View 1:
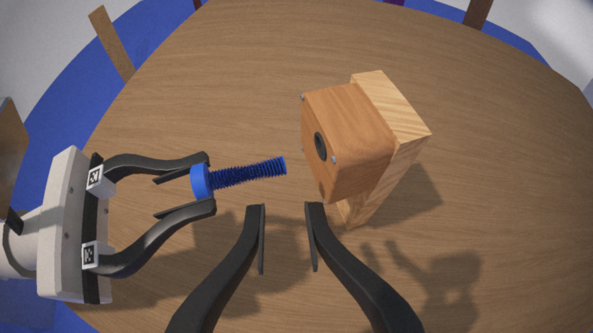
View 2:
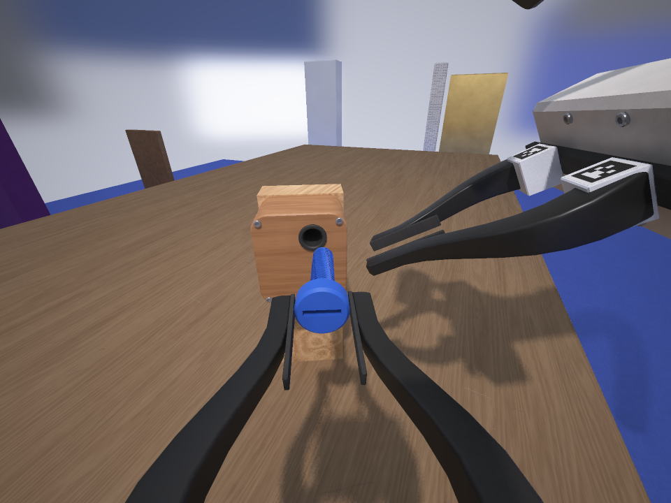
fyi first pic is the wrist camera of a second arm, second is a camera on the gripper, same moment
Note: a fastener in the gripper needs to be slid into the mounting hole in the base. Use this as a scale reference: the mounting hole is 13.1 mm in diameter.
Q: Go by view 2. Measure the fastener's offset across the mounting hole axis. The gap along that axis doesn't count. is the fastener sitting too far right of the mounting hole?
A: yes

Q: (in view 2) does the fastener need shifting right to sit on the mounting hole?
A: no

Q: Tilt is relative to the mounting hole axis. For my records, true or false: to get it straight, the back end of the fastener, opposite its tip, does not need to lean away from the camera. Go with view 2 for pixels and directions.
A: False

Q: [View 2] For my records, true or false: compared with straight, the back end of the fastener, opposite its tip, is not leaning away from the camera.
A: True

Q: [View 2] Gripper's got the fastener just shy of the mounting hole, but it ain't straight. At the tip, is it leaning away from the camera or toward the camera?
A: Away

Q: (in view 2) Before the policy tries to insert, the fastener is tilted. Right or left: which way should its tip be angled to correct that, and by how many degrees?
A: Left, 2 degrees

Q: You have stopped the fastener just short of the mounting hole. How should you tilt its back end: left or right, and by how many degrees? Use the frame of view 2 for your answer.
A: Right, 2°
